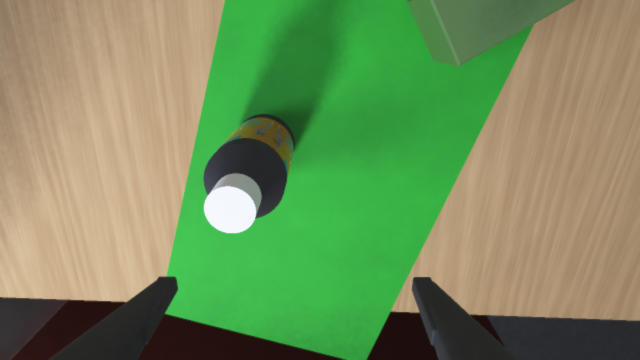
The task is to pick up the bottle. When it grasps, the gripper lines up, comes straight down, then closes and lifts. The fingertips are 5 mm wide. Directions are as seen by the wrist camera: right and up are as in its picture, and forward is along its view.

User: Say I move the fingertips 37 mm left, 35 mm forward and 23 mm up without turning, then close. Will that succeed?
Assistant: No.

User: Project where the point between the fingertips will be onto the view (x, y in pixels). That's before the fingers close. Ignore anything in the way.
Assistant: (228, 220)

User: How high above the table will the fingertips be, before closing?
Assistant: 140 mm
